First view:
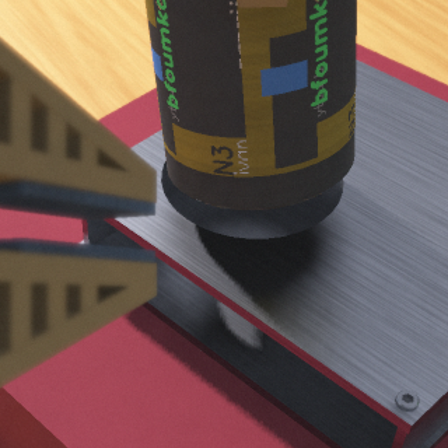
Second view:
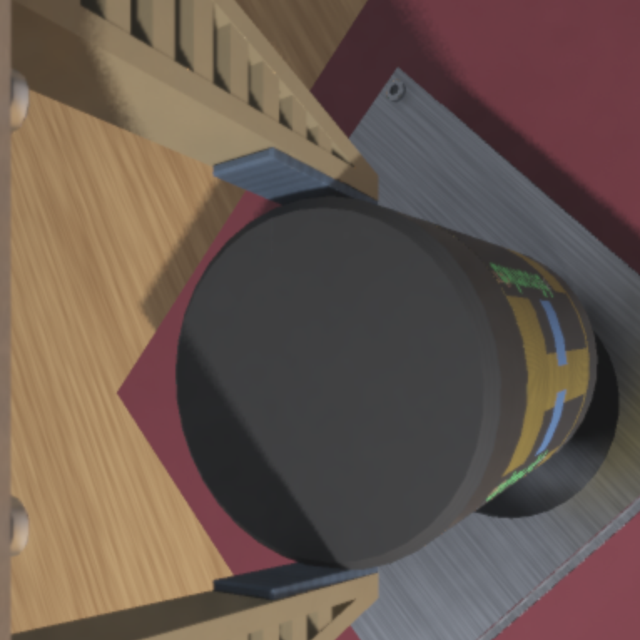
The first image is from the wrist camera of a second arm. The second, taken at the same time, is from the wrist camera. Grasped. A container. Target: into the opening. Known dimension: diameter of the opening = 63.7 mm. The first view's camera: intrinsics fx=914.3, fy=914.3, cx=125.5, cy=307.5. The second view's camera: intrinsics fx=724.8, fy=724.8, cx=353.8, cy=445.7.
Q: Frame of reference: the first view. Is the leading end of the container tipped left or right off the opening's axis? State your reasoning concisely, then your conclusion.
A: Leading end at (259, 163)
50 mm back along its center line: (250, 16)
If it were straight, that would be at (272, 26)
The difference has a component of 22.3 px left
At about 3.41 px/mm, that's 22.3 / 3.41 = 6.5 mm
Its back end leans asin(6.5 / 50) = 7° that way, so its leading end points right
Answer: right
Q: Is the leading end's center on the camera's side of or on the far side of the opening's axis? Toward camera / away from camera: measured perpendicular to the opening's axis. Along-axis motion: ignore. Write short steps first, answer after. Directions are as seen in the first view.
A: The first view: leading end at (259, 163), opening at (251, 177)
The second view: leading end at (479, 365), opening at (503, 406)
Let g be the gap along the axis, d the offset away from the first view's camera, and s the offset to the right in the first view
s ≈ 2.3 mm
In the first view it looks 5.0 mm out along the axis: 0.78 g + 0.62 d = 5.0
In the second view it looks -10.1 mm across the axis (down is positive): 1.0 d + 0.01 s = -10.1
Solving: g = 14.5 mm, d = -10.1 mm
Answer: camera's side
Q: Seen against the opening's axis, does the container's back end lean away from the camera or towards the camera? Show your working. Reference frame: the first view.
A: If it were straight, the container would be seen about 52° from end-on
It's seen about 60° from end-on
Its back end leans 60 - 52 = 8° away from the camera, so its leading end points towards the camera
Answer: away
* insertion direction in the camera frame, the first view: [0.03, 0.68, 0.73]
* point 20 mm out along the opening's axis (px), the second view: (473, 403)
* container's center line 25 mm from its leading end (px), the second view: (447, 370)
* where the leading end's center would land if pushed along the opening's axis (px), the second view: (500, 370)
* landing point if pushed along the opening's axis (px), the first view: (256, 196)
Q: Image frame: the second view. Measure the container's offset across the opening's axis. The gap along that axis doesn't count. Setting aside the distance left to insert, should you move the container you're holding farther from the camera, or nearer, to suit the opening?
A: Nearer
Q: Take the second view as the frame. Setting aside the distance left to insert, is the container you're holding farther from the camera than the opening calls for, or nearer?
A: Farther
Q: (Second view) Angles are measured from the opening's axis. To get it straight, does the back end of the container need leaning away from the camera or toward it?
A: Away from the camera
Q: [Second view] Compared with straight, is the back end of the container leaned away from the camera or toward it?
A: Toward the camera
